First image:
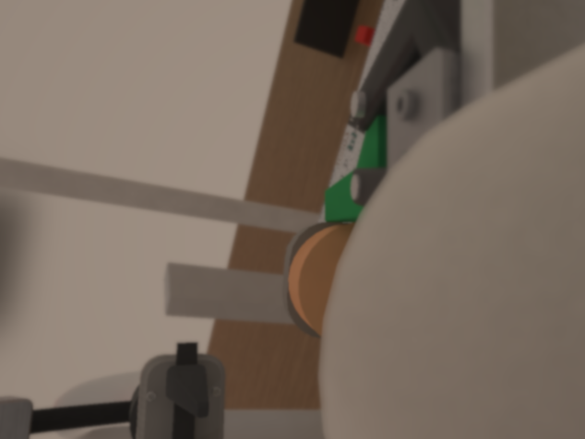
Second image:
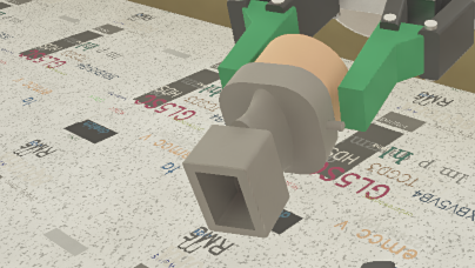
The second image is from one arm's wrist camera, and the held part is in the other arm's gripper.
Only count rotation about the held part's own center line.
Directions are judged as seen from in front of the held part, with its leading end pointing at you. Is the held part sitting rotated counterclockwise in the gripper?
Yes
